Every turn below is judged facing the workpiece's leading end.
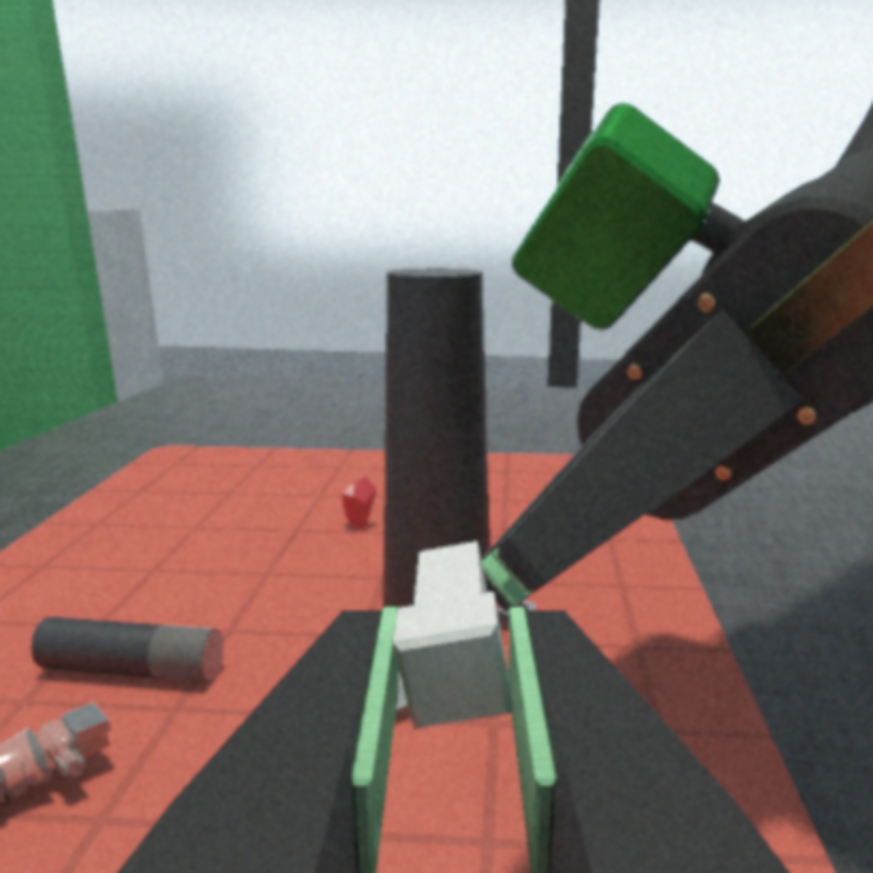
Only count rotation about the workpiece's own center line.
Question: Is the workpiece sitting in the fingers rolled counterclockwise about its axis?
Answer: no
